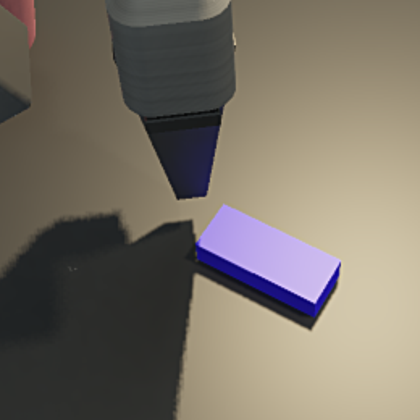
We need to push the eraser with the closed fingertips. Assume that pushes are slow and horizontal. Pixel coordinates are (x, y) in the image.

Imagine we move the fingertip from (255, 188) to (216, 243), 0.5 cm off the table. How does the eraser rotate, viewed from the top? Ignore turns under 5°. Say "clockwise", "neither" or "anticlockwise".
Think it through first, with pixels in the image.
In the image, it goes mostly down.
The center of mass is at (268, 259).
The push's line passes left of the center of mass.
Pushing down, left of the center of mass, turns it counterclockwise.
Answer: anticlockwise
